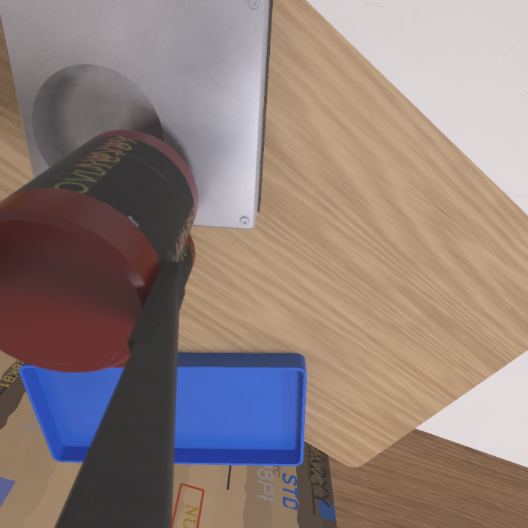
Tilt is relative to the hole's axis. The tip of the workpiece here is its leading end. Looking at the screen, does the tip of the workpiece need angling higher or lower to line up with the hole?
Lower

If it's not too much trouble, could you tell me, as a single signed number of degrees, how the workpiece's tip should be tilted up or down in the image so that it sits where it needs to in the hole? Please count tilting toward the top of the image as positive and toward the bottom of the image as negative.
-4.1°

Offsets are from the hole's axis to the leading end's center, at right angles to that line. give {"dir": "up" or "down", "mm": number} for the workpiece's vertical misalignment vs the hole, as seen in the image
{"dir": "down", "mm": 22.4}

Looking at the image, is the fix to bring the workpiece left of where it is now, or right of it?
The fix is to bring it left.

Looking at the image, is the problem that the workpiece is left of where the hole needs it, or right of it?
It's right of it.
